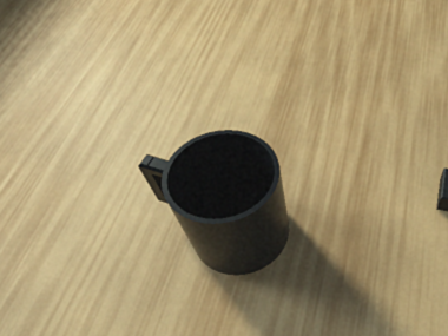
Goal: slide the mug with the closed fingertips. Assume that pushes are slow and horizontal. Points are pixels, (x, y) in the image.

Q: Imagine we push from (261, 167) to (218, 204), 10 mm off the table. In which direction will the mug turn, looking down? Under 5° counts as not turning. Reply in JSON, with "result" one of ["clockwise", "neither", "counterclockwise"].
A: {"result": "counterclockwise"}
